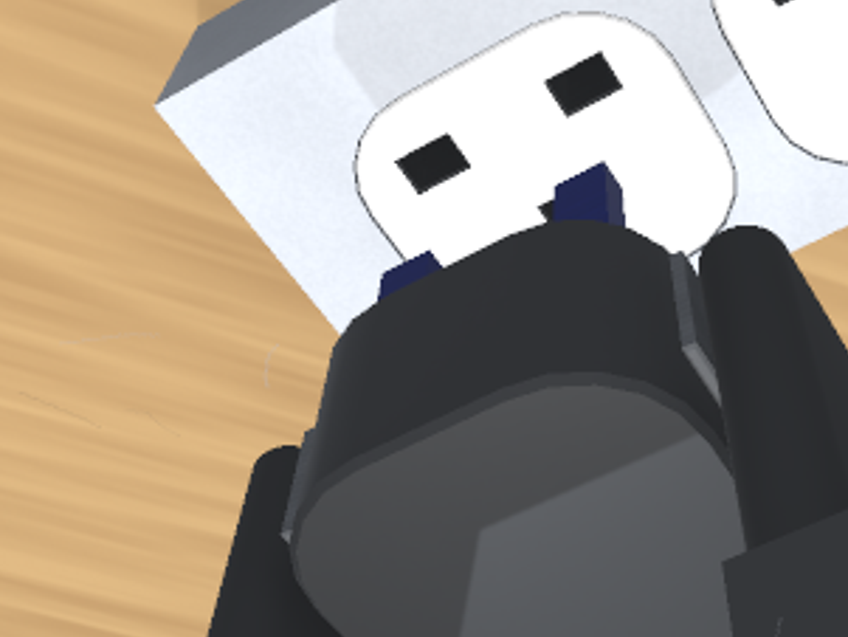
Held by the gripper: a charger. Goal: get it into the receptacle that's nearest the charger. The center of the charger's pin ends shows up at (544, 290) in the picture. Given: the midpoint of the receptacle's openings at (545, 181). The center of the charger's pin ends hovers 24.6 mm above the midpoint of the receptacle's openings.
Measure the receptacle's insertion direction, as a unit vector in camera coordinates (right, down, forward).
[0.00, -0.50, 0.87]

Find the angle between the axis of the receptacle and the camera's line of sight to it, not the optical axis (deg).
30°

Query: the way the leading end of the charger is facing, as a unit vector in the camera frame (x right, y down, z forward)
[0.00, -0.50, 0.87]

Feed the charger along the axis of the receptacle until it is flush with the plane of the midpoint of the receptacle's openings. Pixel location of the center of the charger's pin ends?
(544, 181)

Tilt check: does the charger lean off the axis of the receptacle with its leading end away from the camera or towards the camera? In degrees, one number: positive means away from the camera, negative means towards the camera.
0

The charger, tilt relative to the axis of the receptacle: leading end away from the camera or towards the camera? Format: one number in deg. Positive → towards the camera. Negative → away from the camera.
0

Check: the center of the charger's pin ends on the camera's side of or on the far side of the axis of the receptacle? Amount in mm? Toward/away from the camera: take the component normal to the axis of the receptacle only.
0.0 mm

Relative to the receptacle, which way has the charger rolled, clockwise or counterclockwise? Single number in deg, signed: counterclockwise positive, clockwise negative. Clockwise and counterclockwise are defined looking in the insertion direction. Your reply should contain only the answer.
0
